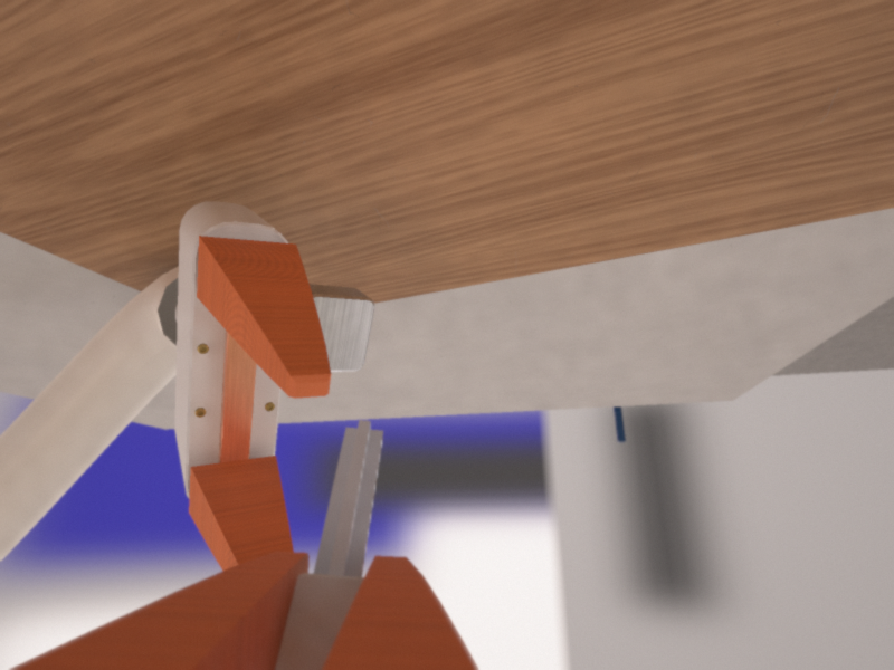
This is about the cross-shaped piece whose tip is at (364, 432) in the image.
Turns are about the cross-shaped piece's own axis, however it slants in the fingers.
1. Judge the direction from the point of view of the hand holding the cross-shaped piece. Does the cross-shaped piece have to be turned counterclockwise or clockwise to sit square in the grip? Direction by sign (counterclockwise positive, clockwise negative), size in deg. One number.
+4
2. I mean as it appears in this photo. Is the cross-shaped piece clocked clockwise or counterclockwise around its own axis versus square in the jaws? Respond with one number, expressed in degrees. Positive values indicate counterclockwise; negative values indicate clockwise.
-4
